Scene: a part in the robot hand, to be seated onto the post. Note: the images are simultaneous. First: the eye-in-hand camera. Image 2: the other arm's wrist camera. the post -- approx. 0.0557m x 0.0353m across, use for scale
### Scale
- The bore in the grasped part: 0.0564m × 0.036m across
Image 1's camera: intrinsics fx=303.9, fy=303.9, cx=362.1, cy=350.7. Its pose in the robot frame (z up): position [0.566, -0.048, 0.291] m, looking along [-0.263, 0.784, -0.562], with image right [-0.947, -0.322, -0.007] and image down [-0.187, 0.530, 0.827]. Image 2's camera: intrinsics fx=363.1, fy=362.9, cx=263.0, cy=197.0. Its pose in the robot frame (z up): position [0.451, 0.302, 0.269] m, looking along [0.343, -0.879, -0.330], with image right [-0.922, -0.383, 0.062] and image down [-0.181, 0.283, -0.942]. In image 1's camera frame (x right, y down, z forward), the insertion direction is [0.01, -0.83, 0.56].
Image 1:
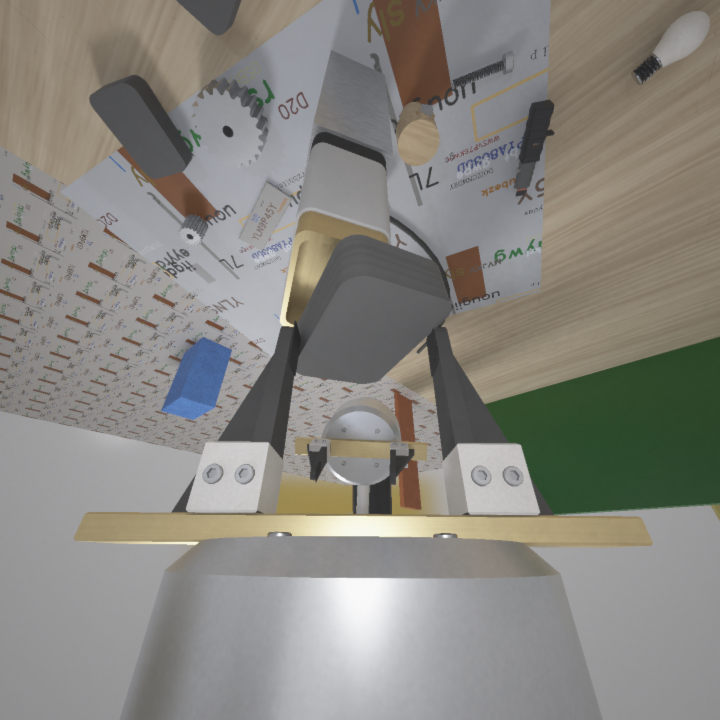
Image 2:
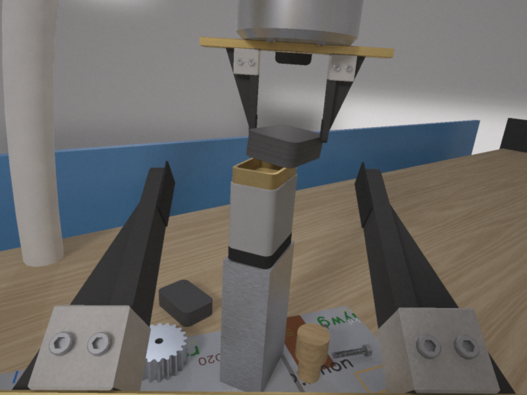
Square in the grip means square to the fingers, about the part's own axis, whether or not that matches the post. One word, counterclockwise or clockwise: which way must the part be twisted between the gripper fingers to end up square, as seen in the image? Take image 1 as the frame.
counterclockwise

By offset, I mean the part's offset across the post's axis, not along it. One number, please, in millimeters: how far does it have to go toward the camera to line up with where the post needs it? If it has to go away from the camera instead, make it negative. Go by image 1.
-2.6 mm

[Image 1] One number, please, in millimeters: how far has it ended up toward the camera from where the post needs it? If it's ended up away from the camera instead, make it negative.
+2.6 mm

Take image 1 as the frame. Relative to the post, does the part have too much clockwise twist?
Yes.

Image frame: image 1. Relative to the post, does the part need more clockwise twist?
No.

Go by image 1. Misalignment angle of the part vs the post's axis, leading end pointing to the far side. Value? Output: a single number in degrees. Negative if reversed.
-1

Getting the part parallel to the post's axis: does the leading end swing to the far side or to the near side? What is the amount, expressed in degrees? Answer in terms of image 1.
far side, 1°

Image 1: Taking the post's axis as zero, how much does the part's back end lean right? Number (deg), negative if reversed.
+6

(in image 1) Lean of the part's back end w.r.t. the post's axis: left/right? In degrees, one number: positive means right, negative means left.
+6

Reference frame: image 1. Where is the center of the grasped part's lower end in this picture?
[360, 305]

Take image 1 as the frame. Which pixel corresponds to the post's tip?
[328, 295]

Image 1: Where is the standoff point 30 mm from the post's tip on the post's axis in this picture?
[323, 355]

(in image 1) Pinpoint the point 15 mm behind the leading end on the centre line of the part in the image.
[363, 335]

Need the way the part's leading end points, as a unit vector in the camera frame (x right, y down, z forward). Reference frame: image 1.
[-0.09, -0.84, 0.54]

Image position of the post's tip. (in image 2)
[266, 163]

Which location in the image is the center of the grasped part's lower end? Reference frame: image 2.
[284, 155]

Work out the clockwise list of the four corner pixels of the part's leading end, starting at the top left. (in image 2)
[241, 154], [279, 145], [322, 157], [290, 169]

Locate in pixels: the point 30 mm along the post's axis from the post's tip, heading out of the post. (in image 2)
[269, 124]

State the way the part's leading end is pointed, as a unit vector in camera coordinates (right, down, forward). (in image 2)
[-0.16, 0.92, 0.36]

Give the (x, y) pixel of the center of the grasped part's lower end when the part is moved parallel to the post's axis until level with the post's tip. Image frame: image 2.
[283, 164]

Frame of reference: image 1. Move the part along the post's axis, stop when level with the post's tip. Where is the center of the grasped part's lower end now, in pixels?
[360, 293]

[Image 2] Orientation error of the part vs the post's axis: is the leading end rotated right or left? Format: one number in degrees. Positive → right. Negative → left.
-6

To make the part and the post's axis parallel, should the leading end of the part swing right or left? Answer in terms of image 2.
right
